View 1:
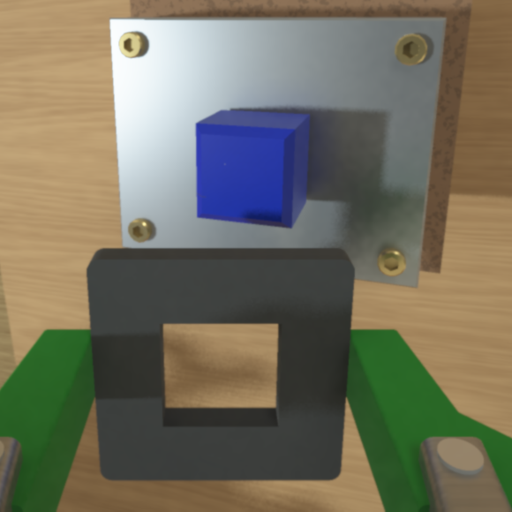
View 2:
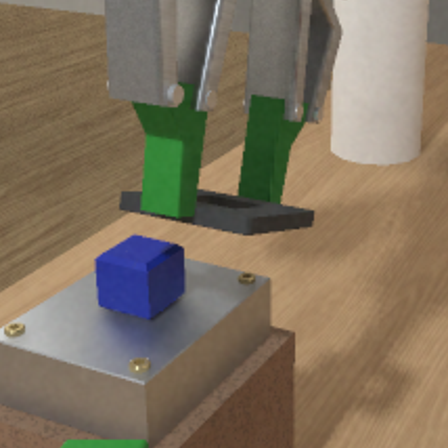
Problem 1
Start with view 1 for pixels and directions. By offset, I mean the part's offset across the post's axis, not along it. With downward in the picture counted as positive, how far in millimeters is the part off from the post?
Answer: +27.1 mm
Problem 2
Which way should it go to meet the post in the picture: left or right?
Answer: Left
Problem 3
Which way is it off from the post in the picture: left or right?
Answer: Right
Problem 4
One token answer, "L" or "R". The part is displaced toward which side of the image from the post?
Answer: R
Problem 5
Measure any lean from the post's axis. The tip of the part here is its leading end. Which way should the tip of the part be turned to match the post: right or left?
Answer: Right
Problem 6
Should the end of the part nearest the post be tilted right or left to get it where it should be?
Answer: right
